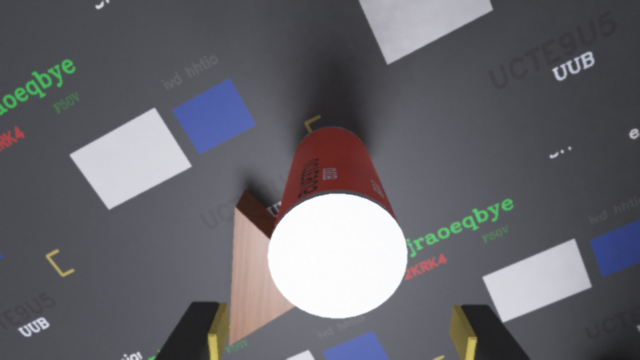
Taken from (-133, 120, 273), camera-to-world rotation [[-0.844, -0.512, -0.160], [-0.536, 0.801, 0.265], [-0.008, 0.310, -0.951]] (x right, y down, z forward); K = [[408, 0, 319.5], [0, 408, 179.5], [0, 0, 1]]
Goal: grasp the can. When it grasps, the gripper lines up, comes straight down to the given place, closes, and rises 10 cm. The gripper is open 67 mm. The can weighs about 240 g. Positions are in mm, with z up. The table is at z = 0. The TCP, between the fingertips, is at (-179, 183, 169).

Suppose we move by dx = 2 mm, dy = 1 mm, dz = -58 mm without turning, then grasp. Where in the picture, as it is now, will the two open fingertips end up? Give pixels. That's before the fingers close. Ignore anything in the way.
(252, 231) and (405, 232)

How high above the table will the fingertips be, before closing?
110 mm

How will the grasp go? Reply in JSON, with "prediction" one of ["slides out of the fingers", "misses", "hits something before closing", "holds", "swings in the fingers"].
{"prediction": "holds"}
